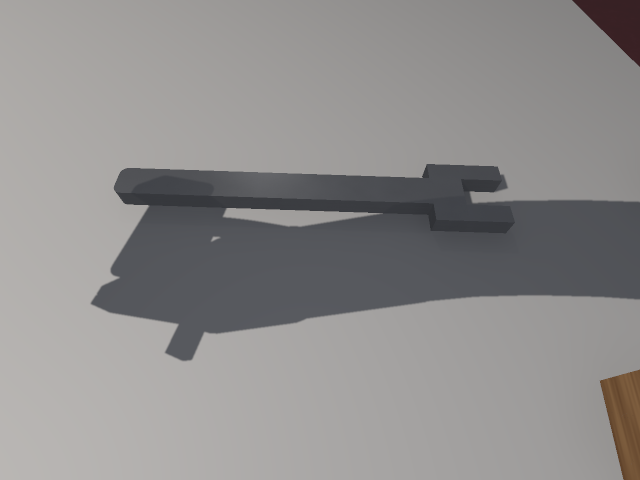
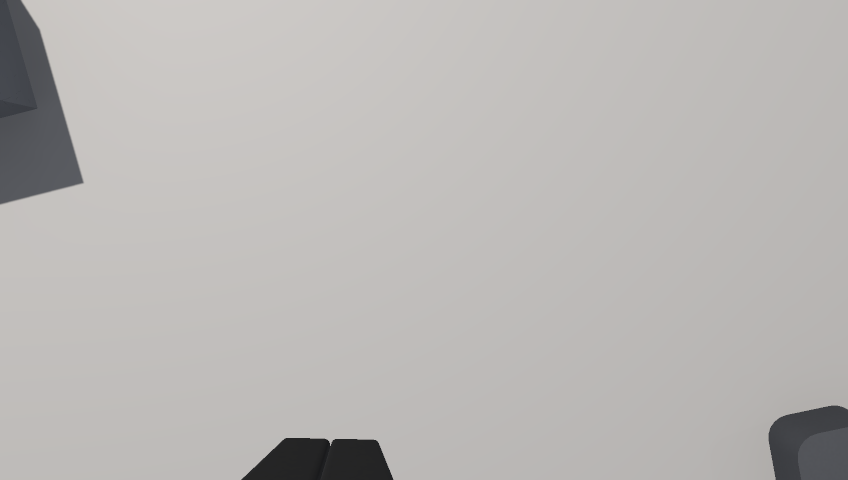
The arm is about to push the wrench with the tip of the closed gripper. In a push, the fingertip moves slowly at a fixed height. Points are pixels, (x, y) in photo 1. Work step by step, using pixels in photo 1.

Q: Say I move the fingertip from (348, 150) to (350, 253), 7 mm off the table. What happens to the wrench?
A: Center of mass: (329, 193)
Looking along the push, its line passes 16 mm left of the center of mass.
Pushing on the left turns it clockwise.
Answer: It slides, and turns clockwise by about 25° (seen from above).
